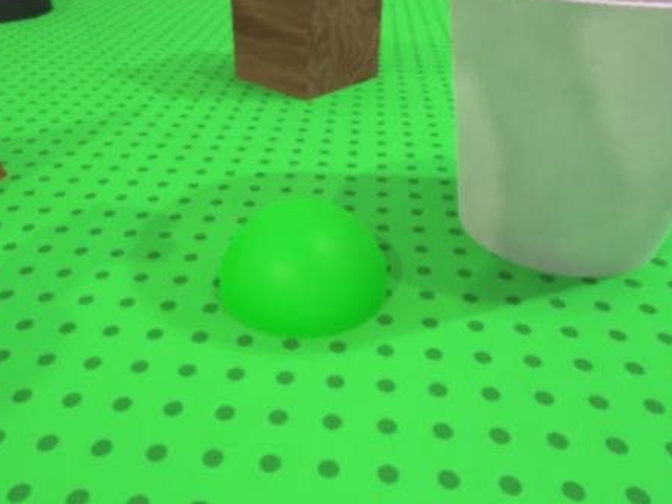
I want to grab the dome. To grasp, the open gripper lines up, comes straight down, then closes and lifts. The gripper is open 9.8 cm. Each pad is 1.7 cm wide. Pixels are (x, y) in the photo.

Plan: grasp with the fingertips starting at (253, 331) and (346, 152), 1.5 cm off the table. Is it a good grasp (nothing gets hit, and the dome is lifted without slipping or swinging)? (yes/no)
no
